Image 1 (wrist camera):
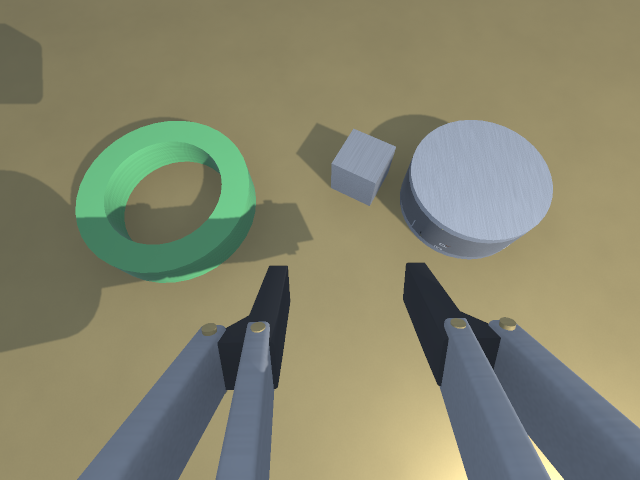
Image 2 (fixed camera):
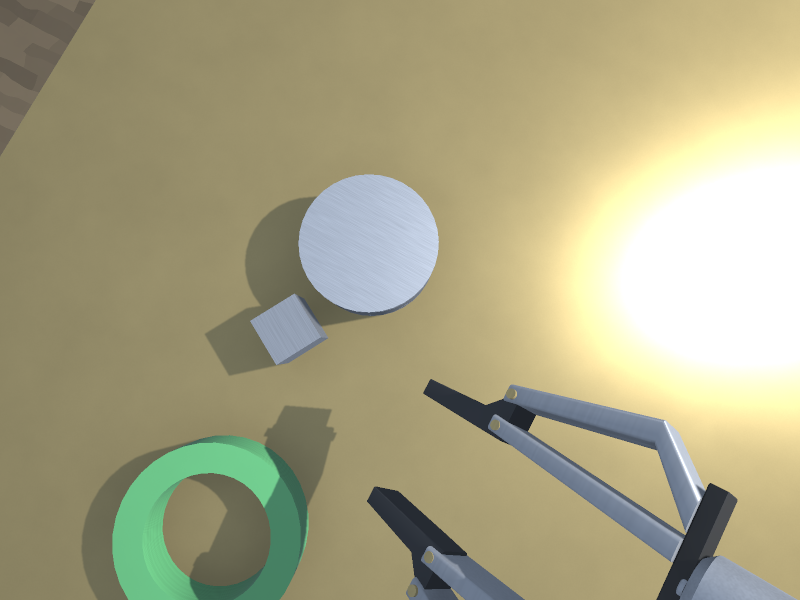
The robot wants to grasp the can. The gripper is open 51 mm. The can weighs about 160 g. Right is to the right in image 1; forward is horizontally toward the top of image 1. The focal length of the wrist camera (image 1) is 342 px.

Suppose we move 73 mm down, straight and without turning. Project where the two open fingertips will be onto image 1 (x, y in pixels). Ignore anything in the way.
(300, 311) and (379, 310)

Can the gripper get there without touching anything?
No.
